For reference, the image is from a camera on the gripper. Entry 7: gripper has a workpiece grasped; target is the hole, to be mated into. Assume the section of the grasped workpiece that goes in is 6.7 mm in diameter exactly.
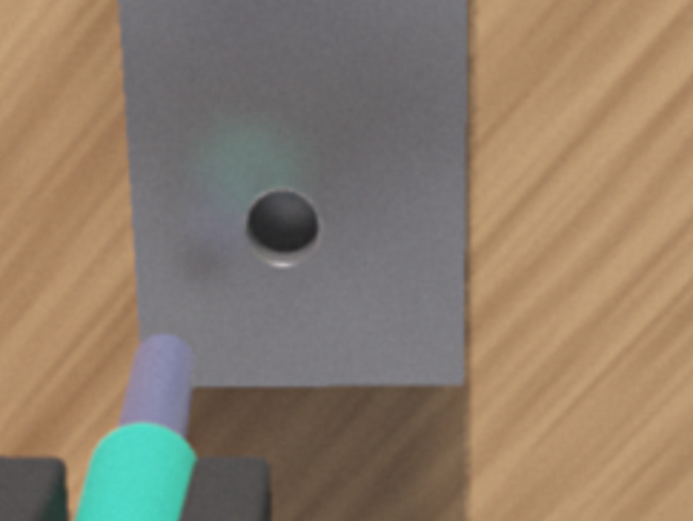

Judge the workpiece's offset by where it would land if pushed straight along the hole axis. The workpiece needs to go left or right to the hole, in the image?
Right
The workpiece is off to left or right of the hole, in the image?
Left
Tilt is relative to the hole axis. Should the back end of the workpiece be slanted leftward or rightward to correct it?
It should be slanted leftward.
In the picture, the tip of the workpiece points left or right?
left
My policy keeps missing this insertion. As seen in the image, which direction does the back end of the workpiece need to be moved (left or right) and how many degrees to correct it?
Left, 3 degrees
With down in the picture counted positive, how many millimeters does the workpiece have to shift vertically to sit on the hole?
-10 mm
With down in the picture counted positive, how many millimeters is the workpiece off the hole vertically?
10 mm
